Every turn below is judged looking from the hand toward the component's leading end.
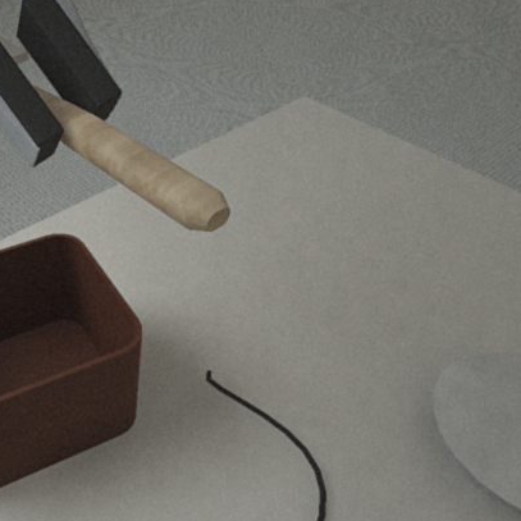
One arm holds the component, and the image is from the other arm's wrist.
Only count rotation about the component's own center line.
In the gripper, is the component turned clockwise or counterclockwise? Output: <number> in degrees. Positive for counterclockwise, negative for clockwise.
12

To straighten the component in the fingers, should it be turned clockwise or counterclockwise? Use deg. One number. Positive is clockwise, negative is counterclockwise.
12
